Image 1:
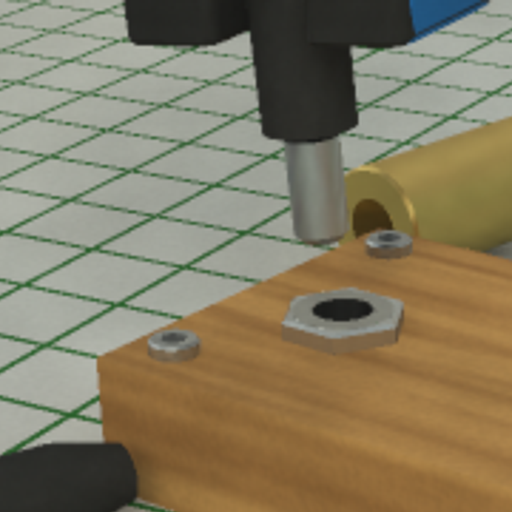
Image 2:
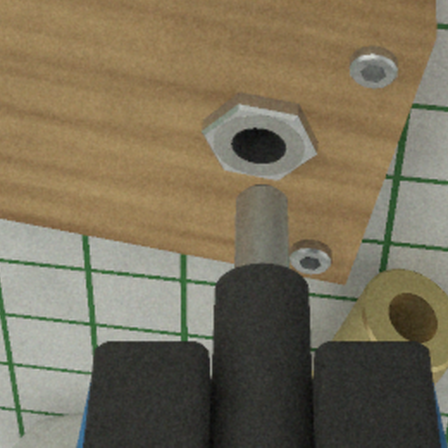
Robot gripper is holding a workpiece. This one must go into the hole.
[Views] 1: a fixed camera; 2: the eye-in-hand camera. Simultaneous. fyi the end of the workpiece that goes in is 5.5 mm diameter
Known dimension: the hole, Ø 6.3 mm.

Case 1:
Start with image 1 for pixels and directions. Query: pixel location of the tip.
[322, 239]

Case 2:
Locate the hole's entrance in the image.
[342, 309]

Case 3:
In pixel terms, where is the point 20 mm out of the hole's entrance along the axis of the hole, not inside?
[338, 112]

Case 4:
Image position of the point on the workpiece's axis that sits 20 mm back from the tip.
[299, 31]

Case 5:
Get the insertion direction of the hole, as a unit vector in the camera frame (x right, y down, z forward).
[0.02, 0.85, 0.52]

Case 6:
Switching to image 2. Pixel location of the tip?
[261, 195]

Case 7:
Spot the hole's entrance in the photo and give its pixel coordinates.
[258, 145]

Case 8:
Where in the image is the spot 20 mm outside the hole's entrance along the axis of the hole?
[238, 310]

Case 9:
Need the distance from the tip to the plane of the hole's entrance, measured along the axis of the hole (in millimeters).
7.7 mm

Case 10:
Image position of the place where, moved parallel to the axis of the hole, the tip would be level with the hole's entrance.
[268, 136]

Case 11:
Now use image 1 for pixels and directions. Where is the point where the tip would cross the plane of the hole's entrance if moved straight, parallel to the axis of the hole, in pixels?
[324, 313]

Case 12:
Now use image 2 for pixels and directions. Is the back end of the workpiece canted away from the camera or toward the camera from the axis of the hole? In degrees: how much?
0°

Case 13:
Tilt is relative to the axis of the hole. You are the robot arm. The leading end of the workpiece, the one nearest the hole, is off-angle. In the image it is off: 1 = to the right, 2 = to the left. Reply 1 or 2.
2

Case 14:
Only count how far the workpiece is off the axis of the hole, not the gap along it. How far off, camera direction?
1.8 mm too close to the camera.

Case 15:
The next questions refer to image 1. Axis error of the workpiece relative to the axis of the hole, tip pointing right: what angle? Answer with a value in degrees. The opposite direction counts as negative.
5

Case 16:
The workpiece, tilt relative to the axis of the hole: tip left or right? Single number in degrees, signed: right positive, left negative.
5

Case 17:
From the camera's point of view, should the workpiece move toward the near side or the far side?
Toward the far side.

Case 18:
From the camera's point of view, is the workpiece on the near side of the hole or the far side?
The near side.
